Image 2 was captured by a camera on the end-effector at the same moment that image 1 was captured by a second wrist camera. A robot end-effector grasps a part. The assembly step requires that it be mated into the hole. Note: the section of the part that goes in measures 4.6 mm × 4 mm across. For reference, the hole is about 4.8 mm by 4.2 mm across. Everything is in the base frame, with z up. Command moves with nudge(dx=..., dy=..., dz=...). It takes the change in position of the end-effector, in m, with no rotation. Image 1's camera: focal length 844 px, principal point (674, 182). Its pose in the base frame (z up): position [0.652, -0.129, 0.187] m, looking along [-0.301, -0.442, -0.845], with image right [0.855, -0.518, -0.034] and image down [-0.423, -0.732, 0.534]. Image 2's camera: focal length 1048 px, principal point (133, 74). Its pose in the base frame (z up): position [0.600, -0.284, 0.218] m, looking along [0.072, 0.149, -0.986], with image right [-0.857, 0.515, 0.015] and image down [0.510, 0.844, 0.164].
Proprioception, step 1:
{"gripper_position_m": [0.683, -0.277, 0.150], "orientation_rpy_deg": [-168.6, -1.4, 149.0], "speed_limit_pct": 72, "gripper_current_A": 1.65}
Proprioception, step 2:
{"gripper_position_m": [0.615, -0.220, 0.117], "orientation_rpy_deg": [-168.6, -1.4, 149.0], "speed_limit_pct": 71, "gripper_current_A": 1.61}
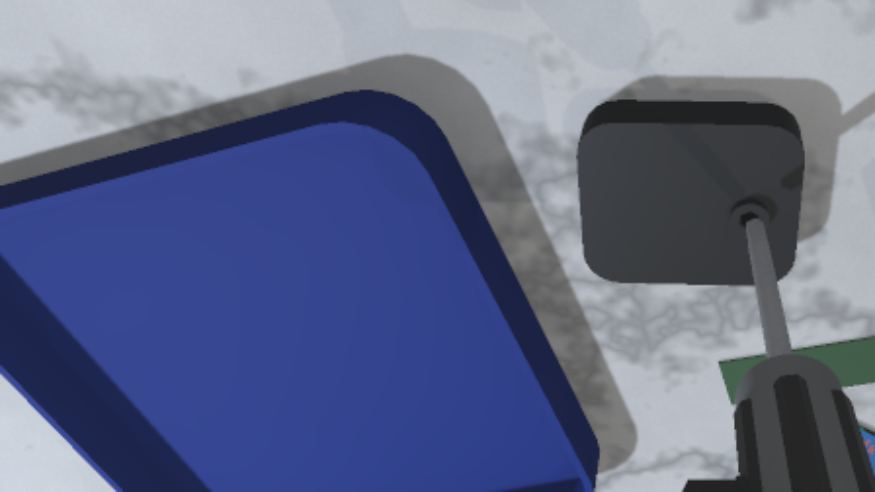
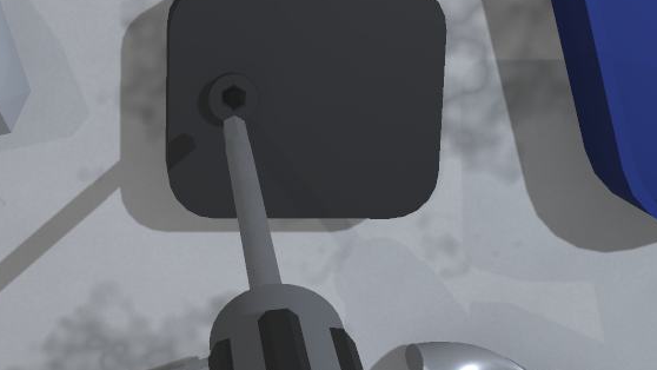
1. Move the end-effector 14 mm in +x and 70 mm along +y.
nudge(dx=0.014, dy=0.070, dz=0.000)
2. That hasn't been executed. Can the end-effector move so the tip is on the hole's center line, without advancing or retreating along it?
nudge(dx=-0.003, dy=-0.003, dz=0.000)
